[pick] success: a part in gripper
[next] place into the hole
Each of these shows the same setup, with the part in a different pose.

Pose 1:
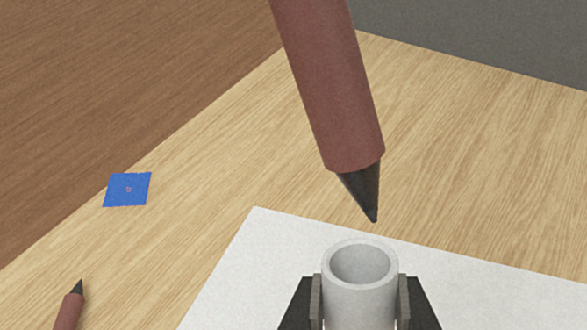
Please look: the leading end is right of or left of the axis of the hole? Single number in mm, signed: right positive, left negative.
+3.5
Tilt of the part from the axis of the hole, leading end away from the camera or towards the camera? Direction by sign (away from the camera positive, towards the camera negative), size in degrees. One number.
-3
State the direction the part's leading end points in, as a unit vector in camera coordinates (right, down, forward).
[0.25, 0.78, 0.57]

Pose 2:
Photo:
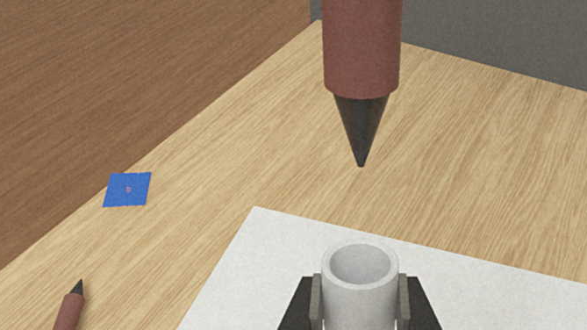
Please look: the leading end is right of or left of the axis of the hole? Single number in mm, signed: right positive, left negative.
0.0
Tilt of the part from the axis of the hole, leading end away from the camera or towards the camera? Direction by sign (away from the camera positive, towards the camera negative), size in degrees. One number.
0
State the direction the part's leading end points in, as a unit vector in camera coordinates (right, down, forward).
[-0.01, 0.78, 0.63]

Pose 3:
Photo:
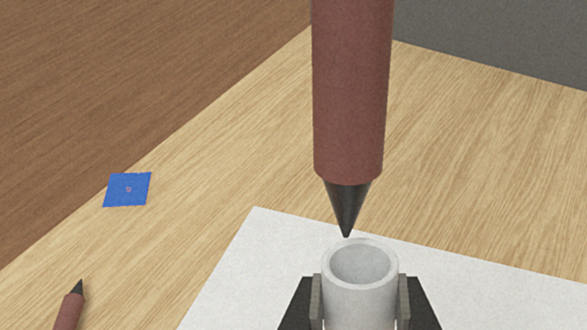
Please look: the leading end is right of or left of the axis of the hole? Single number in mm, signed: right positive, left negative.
-3.5
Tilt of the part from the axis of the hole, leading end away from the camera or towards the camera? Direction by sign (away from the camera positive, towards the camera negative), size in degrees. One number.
-1
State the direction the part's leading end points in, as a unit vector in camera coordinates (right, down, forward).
[-0.04, 0.78, 0.62]

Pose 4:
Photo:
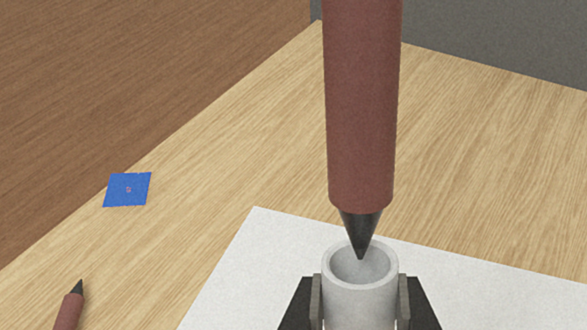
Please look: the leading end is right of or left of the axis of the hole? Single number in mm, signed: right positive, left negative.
0.0
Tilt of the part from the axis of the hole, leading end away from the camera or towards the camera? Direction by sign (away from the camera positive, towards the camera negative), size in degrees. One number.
0
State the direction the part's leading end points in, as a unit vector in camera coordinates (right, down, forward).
[-0.01, 0.78, 0.63]

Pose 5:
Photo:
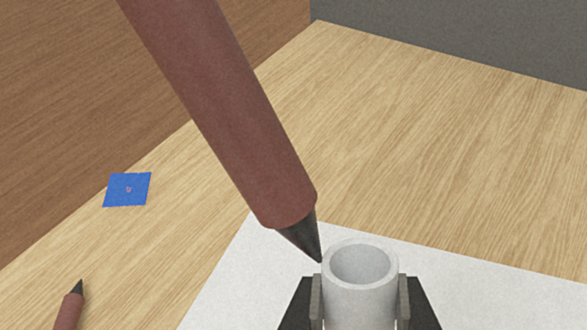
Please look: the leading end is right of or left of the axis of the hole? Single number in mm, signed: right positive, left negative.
-10.4
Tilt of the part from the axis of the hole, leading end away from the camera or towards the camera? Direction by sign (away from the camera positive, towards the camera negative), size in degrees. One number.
+4
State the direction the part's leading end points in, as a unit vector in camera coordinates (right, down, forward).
[0.34, 0.68, 0.65]

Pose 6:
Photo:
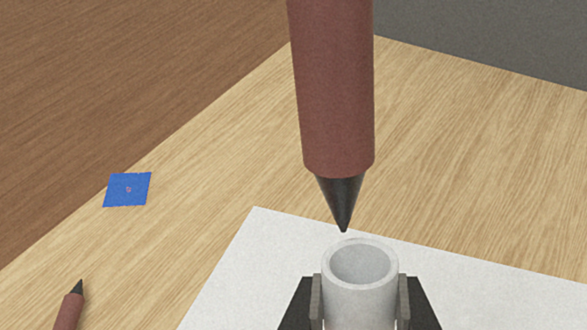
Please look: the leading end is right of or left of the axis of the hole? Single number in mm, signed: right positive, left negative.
-4.1
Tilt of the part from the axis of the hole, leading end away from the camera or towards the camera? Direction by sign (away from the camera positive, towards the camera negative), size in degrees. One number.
0
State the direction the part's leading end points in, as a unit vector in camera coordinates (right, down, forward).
[0.03, 0.77, 0.63]

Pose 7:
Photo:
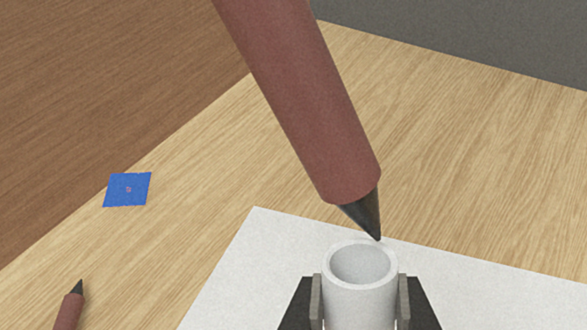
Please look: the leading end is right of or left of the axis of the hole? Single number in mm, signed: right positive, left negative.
+4.6
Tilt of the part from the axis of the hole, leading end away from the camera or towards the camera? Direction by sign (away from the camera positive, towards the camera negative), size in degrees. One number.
+6
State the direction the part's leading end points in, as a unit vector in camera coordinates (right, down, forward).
[0.35, 0.67, 0.65]
